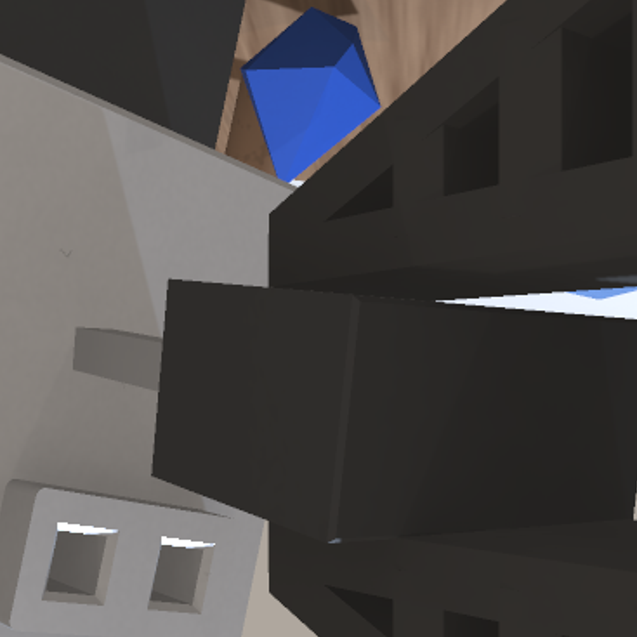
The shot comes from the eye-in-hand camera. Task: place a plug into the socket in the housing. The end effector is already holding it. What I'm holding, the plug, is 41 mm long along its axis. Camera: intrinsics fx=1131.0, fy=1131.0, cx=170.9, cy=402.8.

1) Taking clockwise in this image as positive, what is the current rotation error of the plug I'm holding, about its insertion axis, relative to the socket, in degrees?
-11°

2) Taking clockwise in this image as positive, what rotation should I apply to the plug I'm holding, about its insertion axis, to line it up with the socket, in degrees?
+11°

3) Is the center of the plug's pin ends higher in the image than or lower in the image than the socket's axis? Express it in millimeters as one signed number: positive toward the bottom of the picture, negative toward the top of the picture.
-19.5

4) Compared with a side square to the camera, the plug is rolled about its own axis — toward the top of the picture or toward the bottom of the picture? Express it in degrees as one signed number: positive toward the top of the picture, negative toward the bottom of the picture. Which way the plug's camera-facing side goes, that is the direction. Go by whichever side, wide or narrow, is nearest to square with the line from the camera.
-7

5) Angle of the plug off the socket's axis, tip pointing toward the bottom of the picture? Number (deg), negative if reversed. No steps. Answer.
-4

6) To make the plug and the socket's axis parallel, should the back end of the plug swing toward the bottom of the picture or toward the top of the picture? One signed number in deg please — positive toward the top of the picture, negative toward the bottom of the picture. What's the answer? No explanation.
4

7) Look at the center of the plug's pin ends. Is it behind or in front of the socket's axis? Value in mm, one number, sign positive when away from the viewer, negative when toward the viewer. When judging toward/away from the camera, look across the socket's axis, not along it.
-5.9

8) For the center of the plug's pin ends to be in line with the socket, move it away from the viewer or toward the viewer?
away

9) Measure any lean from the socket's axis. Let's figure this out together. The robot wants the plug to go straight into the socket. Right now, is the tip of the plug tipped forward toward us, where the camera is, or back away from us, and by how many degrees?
Back away from us, 7 degrees.

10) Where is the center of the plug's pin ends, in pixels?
(153, 352)

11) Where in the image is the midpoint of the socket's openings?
(133, 570)

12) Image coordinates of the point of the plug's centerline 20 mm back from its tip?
(292, 379)

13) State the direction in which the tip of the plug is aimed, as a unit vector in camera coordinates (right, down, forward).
[-0.52, -0.14, 0.84]

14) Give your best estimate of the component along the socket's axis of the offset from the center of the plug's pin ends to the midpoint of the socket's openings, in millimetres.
3.3 mm

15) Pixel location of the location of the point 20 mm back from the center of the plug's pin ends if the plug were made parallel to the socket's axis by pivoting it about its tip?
(321, 368)

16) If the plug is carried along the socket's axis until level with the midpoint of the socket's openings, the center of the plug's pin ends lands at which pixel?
(130, 349)

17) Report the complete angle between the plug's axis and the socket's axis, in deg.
8 deg
